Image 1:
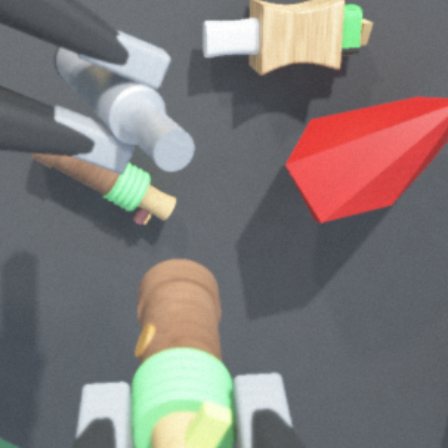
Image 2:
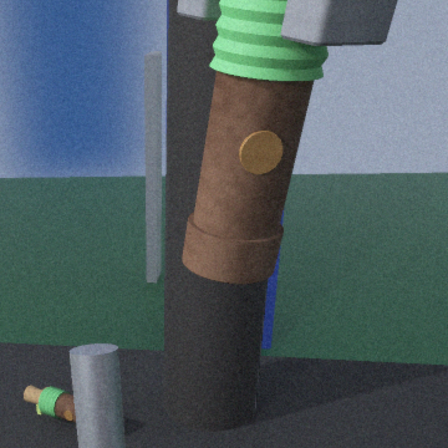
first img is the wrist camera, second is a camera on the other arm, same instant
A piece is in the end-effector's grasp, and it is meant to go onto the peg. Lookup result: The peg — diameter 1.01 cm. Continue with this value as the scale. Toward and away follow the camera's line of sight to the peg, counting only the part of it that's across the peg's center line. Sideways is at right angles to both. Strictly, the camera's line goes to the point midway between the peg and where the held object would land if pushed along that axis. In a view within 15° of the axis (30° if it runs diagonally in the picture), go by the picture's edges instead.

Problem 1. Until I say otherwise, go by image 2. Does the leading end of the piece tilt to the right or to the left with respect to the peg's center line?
Left
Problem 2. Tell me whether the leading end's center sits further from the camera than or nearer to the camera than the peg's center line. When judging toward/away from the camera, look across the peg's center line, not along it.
Further
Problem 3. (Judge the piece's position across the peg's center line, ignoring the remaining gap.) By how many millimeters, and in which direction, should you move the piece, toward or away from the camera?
11.6 mm toward the camera
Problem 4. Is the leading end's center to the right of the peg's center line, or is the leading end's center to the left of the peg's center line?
Right
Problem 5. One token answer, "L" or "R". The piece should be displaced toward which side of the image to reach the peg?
L
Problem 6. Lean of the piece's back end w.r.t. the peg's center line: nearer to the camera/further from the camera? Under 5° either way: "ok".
Nearer
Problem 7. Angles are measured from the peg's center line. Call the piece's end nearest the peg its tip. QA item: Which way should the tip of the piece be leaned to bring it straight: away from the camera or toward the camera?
The tip should be leaned 17° toward the camera.
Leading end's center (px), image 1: (178, 293)
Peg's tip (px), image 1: (174, 151)
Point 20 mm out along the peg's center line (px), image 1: (207, 182)
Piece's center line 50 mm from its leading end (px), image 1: (183, 433)
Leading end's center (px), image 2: (227, 264)
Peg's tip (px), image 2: (93, 349)
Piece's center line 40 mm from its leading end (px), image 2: (269, 50)
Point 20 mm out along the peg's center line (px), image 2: (85, 249)
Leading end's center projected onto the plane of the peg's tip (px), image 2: (228, 328)
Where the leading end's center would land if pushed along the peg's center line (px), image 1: (159, 267)
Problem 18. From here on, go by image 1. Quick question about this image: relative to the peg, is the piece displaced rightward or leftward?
It's displaced leftward.
